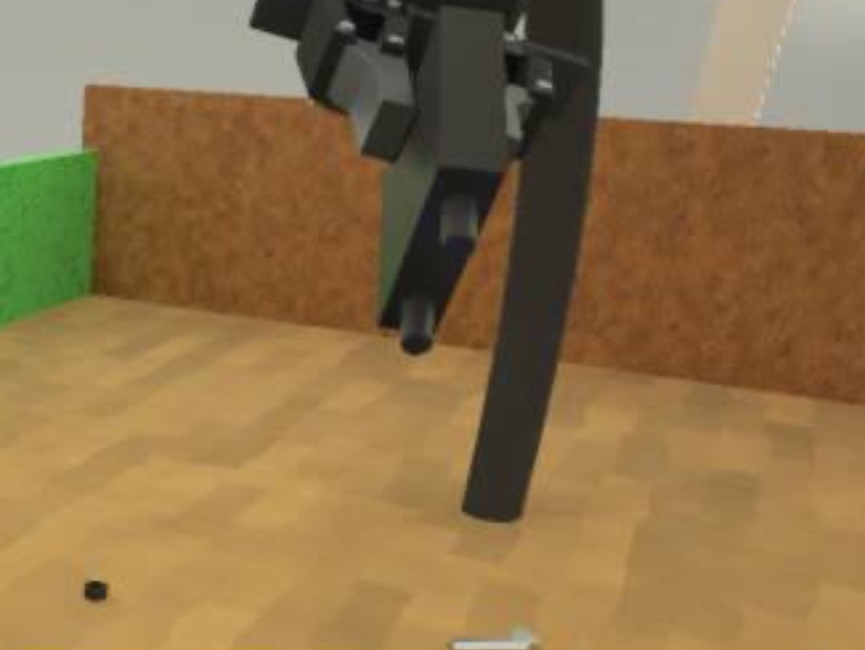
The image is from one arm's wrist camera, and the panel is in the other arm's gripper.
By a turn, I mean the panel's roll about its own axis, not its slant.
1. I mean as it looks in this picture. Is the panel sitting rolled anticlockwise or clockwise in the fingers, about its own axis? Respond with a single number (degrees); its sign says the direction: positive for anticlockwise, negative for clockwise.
9.0
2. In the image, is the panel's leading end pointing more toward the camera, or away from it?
Toward
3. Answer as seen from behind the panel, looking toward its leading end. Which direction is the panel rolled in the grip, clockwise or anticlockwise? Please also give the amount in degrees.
Clockwise, 9.0°
